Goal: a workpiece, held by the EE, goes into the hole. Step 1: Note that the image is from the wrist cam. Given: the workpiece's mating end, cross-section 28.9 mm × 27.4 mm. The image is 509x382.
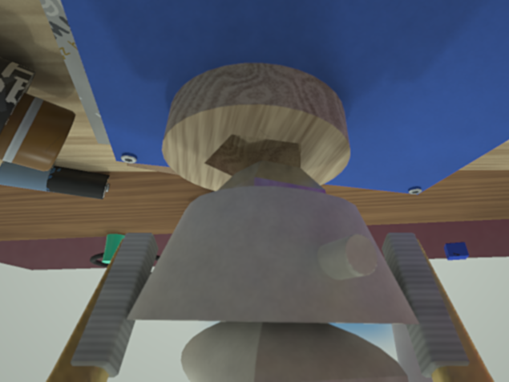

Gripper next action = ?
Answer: Swing the workpiece's back end 2° closer to the camera, pivoting on its leading end. Twist it 10° counterclockwise, as seen from its back end. Shift the workpiece 3.6 mm left and 4.3 mm farther from the camera. Then guide it straight in.
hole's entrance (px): x=256, y=161
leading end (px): x=269, y=174
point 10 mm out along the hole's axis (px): x=255, y=194
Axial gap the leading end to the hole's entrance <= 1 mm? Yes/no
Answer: no
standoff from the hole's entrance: 6.2 mm
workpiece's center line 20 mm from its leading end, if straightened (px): x=269, y=253
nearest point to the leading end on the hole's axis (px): x=256, y=181
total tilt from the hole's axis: 2°
